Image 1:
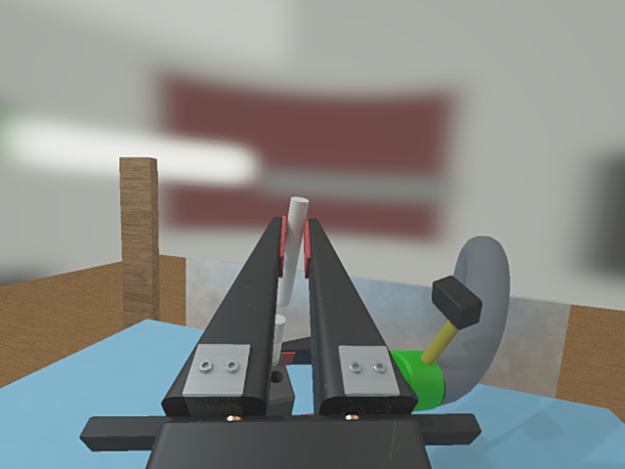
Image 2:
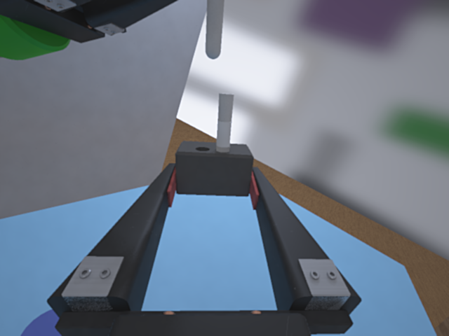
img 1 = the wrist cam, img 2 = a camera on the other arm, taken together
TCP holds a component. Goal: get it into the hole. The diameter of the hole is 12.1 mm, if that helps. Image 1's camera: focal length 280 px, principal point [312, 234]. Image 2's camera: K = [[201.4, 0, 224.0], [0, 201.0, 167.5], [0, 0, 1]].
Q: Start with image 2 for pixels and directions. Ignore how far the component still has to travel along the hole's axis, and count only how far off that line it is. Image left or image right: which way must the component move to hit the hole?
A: Image left

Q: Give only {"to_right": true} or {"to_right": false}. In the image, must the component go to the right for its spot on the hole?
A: {"to_right": false}

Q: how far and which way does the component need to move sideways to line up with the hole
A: 5 mm left

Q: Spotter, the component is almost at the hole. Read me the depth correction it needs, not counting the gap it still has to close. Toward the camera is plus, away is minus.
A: +3 mm

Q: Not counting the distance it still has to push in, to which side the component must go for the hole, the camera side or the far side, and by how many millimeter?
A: To the camera side, 3 mm.

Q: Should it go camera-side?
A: Yes.
